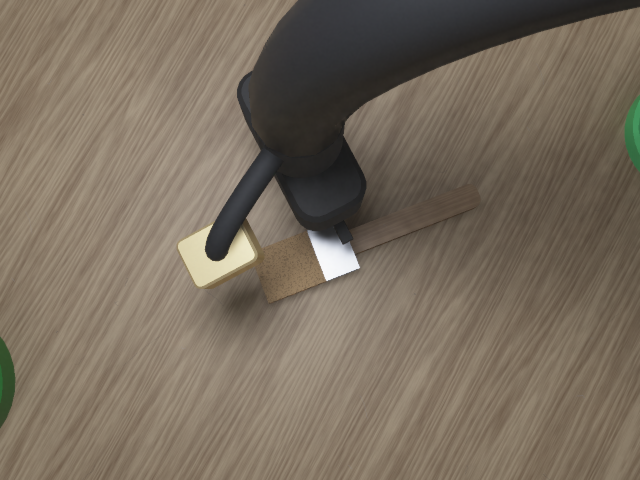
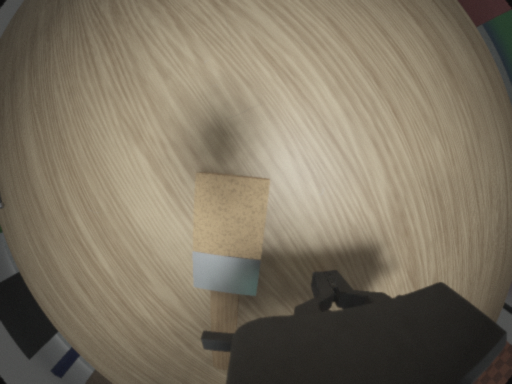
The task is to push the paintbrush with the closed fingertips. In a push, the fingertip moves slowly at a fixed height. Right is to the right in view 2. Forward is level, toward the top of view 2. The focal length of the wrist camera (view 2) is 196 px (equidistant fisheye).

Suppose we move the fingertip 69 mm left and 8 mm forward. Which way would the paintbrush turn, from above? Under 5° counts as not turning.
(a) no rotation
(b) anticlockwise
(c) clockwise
b

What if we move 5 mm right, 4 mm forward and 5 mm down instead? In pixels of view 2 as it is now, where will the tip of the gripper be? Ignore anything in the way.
(329, 268)

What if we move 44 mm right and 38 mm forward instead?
(388, 221)
